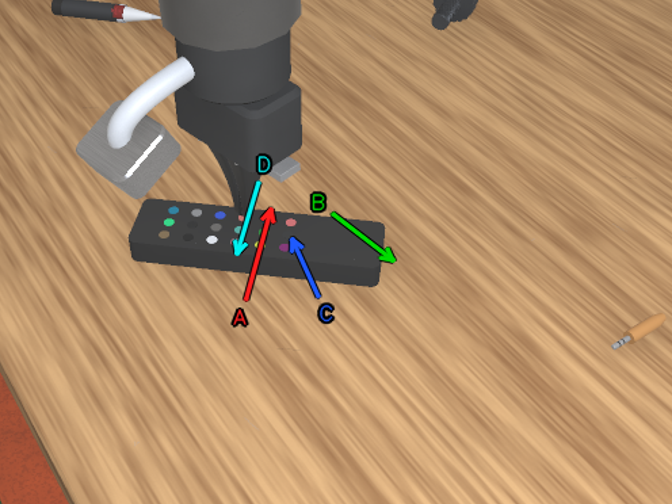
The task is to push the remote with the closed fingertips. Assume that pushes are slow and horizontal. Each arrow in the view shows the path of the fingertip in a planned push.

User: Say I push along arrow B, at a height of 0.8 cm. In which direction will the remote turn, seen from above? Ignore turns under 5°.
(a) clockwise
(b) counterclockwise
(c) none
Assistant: a
